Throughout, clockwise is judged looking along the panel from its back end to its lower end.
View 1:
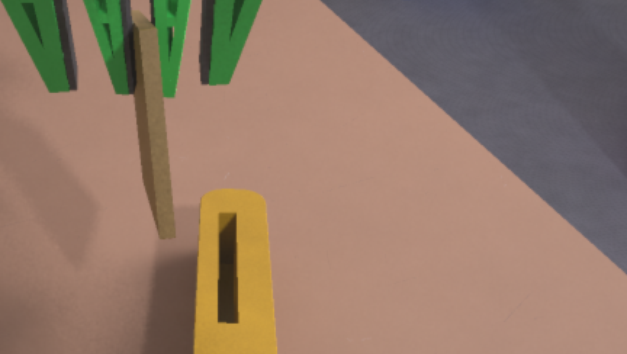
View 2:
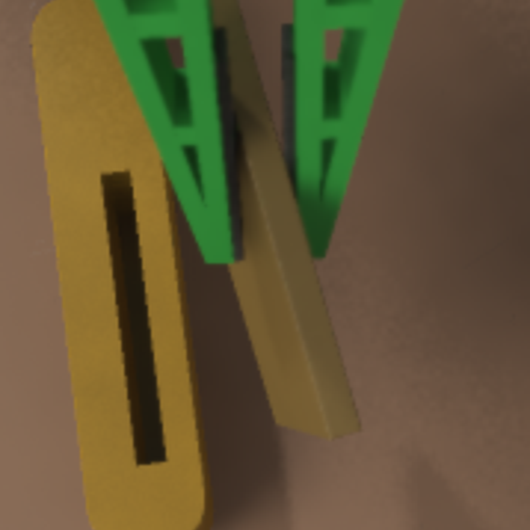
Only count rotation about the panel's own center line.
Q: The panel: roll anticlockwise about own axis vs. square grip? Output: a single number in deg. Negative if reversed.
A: 14.3
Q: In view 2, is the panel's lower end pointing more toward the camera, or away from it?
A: Away
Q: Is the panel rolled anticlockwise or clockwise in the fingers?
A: Anticlockwise
